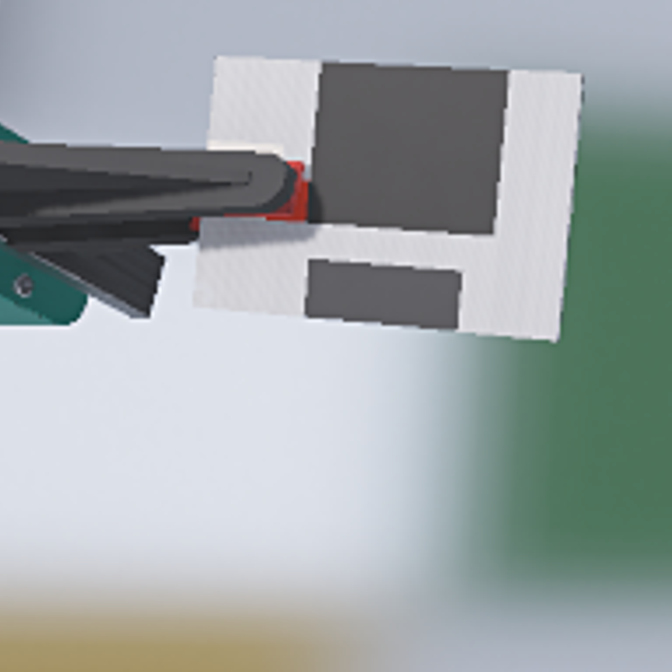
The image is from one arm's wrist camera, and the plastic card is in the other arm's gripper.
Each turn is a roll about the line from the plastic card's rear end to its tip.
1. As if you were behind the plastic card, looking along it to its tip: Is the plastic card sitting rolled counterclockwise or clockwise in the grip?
Clockwise
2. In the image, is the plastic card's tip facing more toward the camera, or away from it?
Toward
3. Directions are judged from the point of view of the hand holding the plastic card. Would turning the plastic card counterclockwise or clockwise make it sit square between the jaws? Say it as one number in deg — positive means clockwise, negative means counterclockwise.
-18
